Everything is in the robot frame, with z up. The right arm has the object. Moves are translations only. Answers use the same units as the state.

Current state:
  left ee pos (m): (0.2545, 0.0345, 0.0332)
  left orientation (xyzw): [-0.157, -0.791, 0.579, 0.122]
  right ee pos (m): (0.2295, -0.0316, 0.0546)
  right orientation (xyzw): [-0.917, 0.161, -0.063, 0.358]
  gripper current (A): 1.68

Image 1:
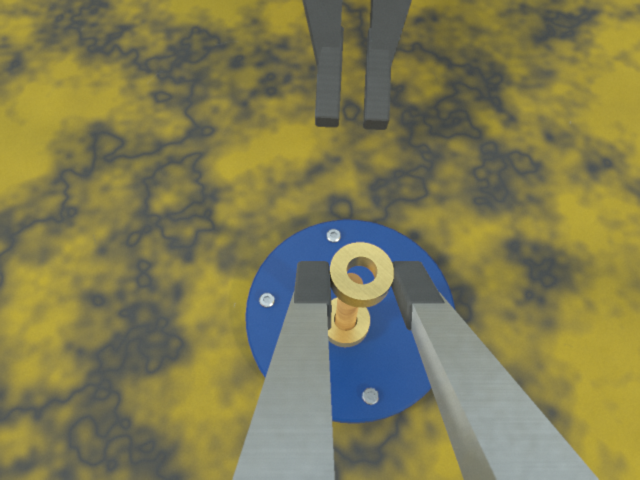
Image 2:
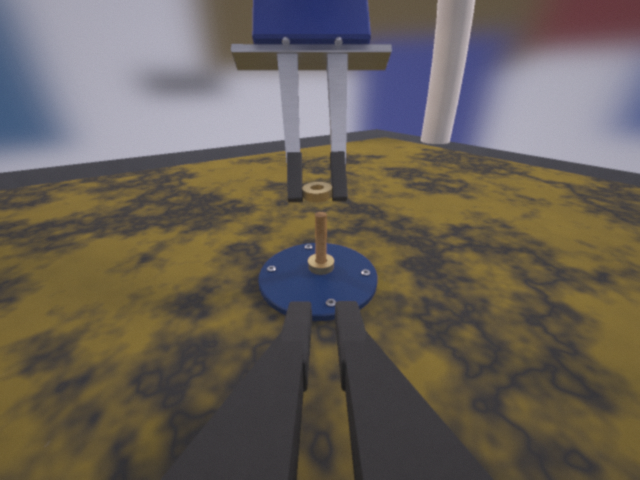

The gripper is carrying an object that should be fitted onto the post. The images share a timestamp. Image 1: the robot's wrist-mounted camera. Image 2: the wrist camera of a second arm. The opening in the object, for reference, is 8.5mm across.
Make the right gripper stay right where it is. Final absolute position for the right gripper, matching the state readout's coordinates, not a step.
(0.2295, -0.0316, 0.0546)
